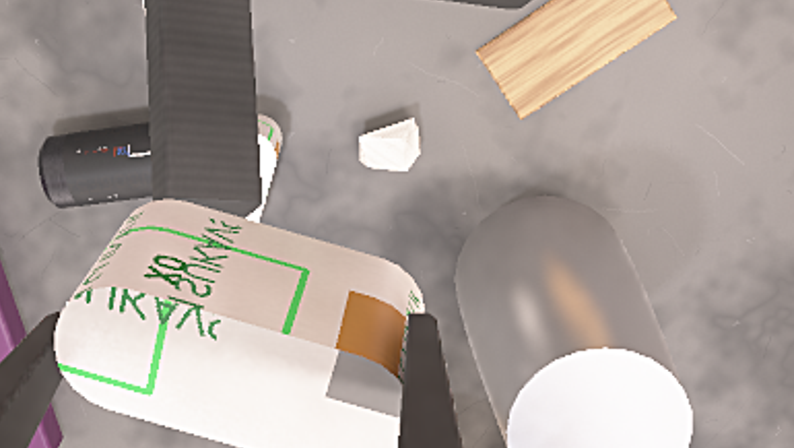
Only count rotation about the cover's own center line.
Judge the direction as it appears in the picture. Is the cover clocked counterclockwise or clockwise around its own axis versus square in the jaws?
clockwise

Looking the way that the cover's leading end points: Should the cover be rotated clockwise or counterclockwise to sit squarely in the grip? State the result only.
counterclockwise

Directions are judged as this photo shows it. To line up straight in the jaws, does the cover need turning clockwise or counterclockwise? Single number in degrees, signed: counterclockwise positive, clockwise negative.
17
